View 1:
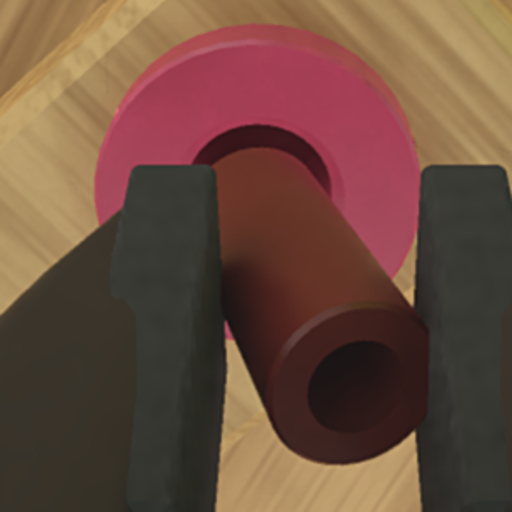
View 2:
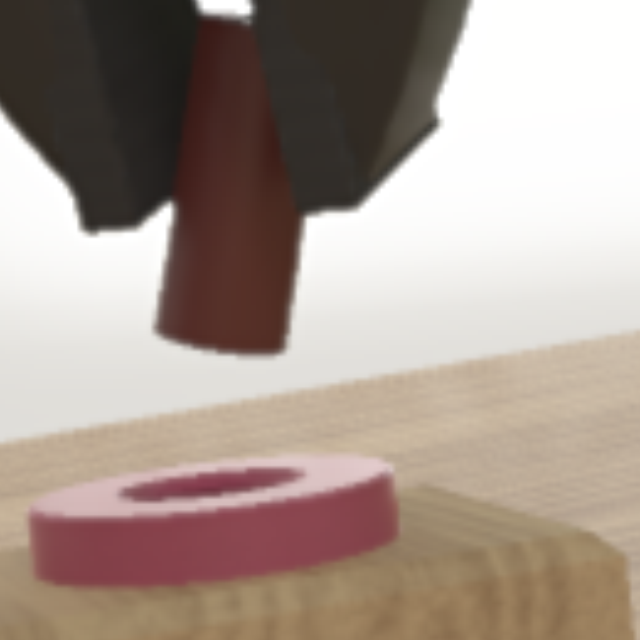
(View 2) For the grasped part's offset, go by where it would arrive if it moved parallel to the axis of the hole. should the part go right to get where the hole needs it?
no
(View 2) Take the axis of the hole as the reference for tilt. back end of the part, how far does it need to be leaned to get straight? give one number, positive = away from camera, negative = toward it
+8°
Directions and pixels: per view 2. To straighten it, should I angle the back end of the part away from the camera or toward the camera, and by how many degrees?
Away from the camera, 8 degrees
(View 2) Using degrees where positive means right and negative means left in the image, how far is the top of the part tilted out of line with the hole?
15°
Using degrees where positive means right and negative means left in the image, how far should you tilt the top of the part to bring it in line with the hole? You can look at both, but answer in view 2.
-15°
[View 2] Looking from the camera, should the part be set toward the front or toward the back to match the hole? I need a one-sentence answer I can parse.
It should be set toward the front.
